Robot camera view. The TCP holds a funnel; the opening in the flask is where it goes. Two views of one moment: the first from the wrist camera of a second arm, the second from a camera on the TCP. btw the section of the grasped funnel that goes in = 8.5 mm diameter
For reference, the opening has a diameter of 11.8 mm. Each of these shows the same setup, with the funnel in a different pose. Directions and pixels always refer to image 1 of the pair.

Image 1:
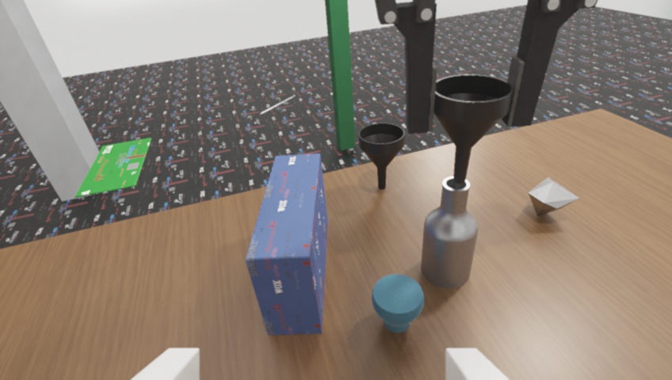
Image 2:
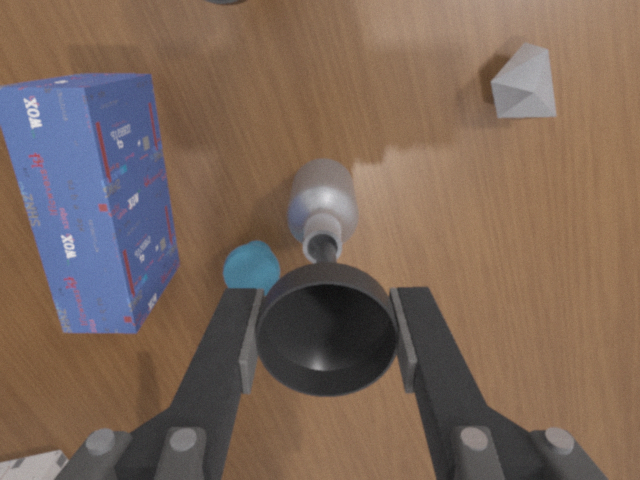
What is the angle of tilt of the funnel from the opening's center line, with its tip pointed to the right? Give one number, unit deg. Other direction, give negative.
0

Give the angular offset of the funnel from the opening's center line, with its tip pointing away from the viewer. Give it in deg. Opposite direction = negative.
0
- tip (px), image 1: [459, 180]
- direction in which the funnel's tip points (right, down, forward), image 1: [0.08, 0.82, 0.57]

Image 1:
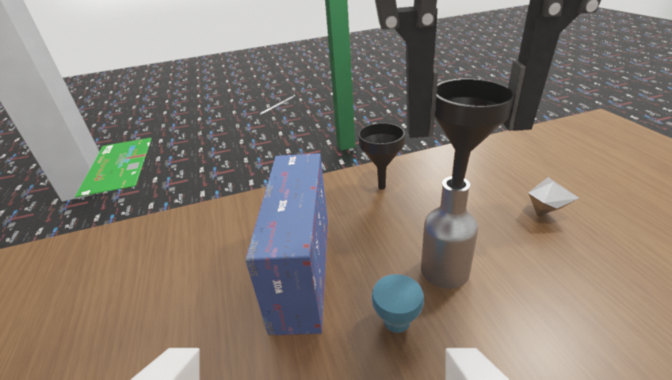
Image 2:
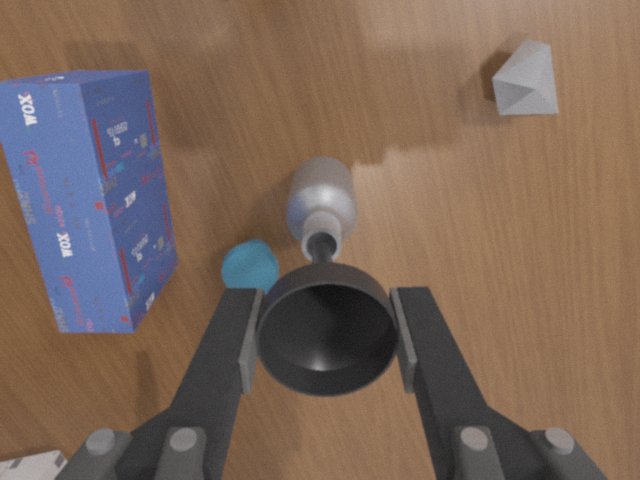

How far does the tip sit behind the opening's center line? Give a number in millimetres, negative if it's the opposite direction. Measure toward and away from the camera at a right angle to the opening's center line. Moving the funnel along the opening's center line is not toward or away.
-1.5

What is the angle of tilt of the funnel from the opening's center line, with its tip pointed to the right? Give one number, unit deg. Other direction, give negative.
-2

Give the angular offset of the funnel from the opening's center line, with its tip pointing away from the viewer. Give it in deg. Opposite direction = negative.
-1
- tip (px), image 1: [456, 184]
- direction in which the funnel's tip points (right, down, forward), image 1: [0.04, 0.82, 0.57]

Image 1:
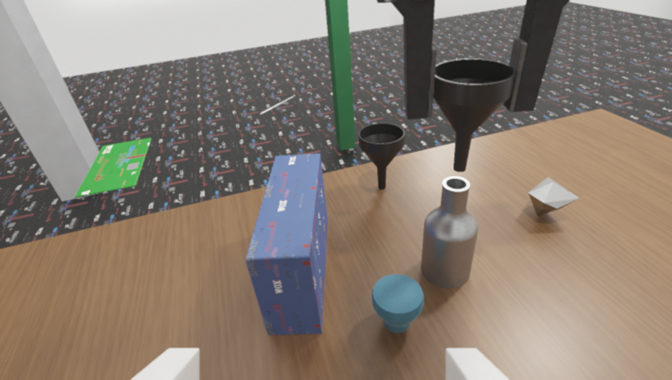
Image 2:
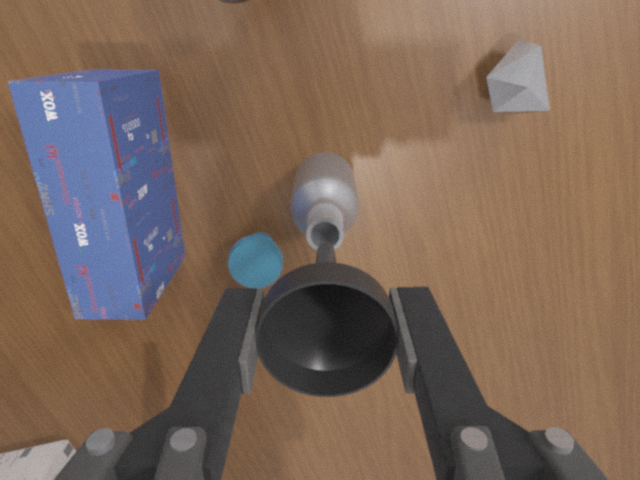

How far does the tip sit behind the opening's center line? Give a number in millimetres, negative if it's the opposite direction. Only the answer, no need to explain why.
-1.2

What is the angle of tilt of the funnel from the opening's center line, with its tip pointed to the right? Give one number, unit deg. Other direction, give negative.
0

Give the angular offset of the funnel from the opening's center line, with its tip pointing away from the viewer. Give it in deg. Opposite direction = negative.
0
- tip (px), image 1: [459, 169]
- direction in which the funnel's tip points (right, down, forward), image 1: [0.07, 0.82, 0.57]

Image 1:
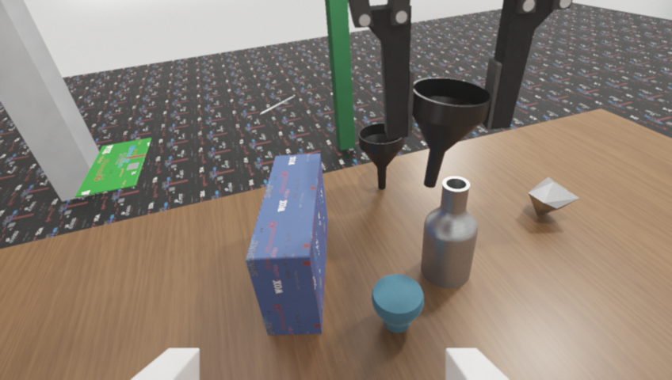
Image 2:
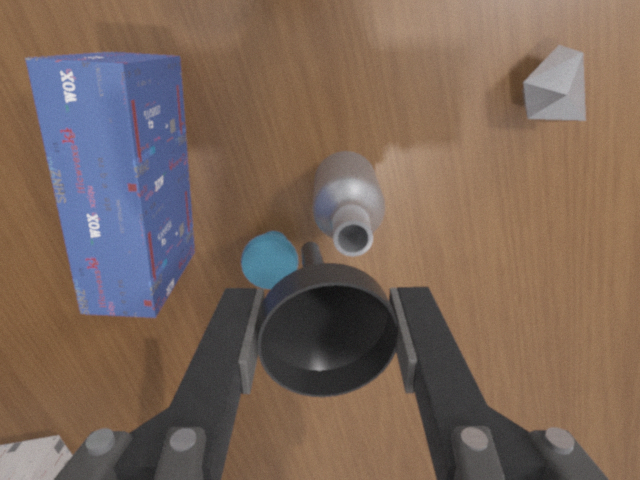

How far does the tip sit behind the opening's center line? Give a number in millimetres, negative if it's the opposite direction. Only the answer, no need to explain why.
-8.1

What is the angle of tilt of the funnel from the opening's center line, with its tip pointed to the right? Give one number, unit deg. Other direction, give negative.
-7
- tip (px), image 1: [429, 184]
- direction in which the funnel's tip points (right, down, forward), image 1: [-0.05, 0.81, 0.58]
